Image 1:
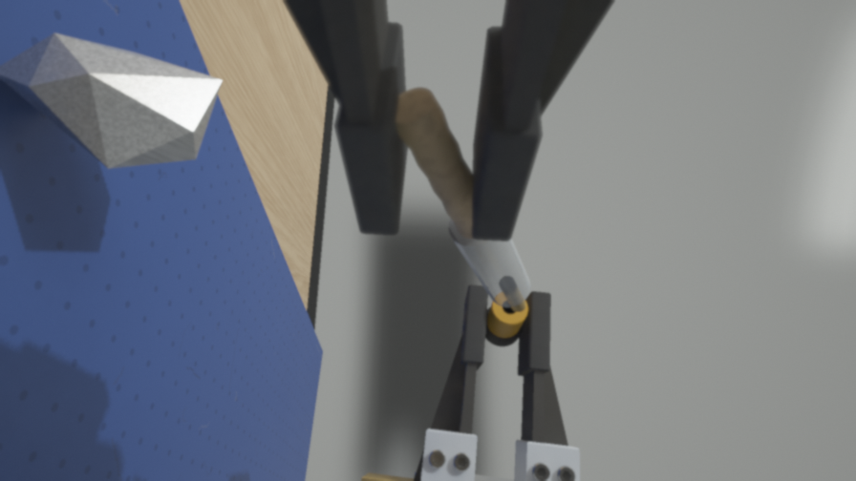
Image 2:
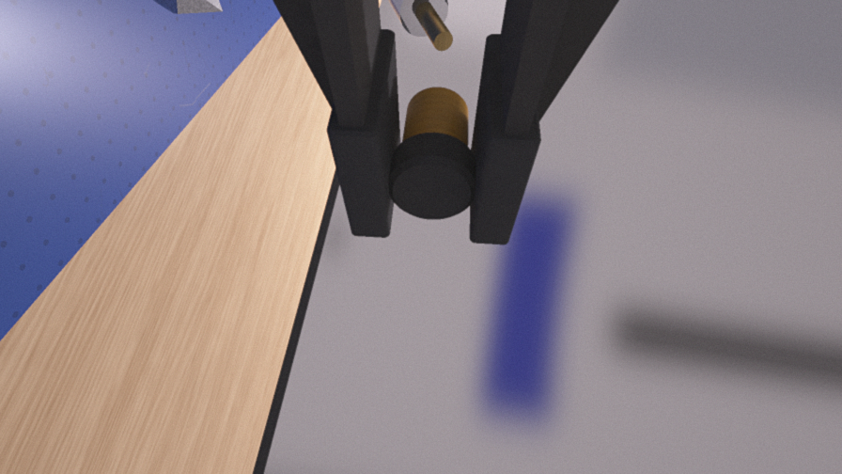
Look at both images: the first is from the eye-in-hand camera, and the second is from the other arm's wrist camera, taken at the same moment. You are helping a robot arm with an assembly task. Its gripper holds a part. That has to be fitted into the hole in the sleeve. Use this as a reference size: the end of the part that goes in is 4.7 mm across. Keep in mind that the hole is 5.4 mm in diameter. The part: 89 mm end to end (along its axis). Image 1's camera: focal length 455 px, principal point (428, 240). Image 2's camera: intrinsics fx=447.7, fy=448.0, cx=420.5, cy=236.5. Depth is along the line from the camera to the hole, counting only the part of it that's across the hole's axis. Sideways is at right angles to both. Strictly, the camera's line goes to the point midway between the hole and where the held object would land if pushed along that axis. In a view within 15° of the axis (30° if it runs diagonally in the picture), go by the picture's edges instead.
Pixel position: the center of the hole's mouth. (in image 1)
(509, 307)
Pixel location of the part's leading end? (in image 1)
(518, 305)
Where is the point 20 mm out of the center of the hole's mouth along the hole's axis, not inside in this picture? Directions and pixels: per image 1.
(519, 285)
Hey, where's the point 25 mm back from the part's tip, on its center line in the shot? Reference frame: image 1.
(501, 272)
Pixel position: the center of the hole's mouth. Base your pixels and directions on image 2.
(437, 113)
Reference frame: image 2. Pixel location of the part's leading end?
(443, 41)
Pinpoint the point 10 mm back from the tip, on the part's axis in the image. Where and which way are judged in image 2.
(430, 21)
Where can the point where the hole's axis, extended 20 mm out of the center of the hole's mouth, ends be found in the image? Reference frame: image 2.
(441, 62)
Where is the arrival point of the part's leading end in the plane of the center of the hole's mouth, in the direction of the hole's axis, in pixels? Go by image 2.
(440, 86)
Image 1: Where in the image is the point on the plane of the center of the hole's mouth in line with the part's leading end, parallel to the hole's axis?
(510, 323)
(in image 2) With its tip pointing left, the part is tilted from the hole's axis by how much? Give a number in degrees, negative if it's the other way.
-21
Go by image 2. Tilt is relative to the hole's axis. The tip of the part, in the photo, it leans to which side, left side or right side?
right
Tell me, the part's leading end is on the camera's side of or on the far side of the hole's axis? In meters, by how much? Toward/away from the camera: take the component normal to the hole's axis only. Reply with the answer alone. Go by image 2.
0.0063 m to the camera's side
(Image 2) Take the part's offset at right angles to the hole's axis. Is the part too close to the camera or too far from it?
Too close
